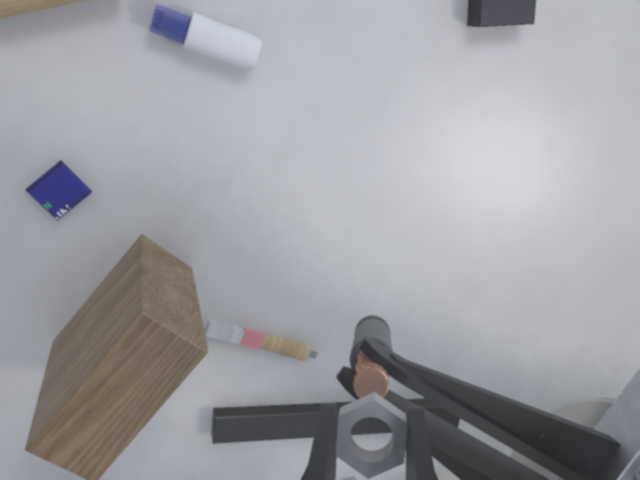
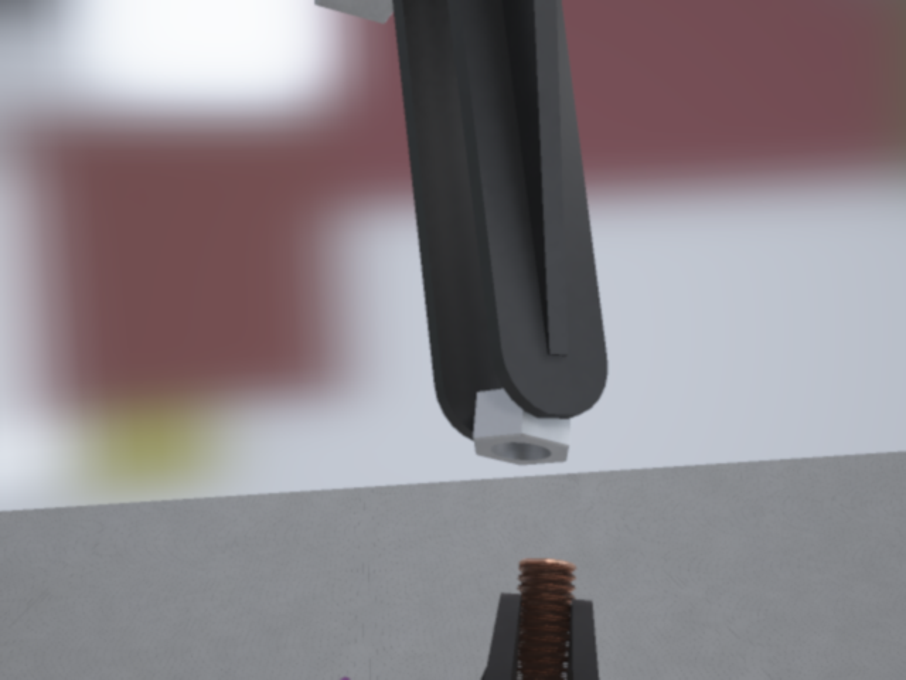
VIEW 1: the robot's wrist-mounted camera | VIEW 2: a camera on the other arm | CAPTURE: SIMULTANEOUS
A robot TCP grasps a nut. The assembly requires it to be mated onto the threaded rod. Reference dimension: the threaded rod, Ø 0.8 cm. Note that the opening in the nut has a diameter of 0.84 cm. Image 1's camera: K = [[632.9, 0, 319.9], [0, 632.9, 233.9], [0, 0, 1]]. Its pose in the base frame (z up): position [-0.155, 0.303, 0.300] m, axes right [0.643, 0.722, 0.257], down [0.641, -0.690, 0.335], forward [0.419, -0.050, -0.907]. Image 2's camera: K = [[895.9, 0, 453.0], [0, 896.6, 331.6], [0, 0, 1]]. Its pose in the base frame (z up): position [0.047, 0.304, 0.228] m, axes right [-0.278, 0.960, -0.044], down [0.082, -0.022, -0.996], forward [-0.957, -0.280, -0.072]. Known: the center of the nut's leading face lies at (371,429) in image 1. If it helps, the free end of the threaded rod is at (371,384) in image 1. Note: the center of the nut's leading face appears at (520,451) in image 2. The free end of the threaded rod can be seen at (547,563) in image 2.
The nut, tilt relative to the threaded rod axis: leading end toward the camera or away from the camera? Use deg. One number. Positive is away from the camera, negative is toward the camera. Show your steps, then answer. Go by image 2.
Leading end at (520,451)
10 mm back along its center line: (525,383)
If it were straight, that would be at (525,383)
The difference has a component of 0.0 px toward the camera
At about 2.51 px/mm, that's 0.0 / 2.51 = 0.0 mm
Its back end leans asin(0.0 / 10) = 0° that way
Answer: 0
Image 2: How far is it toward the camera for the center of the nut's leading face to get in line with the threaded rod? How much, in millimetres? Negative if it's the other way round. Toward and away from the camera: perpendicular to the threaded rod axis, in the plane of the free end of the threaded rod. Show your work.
Image 2: leading end at (520,451), threaded rod at (547,563)
Image 1: leading end at (371,429), threaded rod at (371,384)
Let g be the gap along the axis, d the offset away from image 2's camera, and s the offset to the right in image 2
s ≈ -4.5 mm
In image 2 it looks 14.5 mm out along the axis: 0.99 g - 0.17 d = 14.5
In image 1 it looks 0.3 mm across the axis (right is positive): -0.84 d + 0.55 s = 0.3
Solving: g = 14.1 mm, d = -3.3 mm
Answer: -3.3
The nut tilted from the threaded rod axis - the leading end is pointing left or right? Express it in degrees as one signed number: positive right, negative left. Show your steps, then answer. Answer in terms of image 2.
Leading end at (520,451)
10 mm back along its center line: (525,383)
If it were straight, that would be at (525,383)
The difference has a component of 0.0 px right
At about 7.1 px/mm, that's 0.0 / 7.1 = 0.0 mm
Its back end leans asin(0.0 / 10) = 0° that way
Answer: 0
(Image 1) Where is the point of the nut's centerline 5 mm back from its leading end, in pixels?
(371,436)
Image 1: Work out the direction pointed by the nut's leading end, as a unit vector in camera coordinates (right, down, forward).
[0.09, 0.02, 1.00]
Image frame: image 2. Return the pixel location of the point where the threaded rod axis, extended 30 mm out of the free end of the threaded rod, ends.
(558,355)
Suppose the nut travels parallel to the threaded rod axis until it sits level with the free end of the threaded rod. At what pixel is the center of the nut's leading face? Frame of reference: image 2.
(513,555)
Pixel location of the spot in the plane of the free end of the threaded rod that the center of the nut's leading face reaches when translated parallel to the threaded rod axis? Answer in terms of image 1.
(371,410)
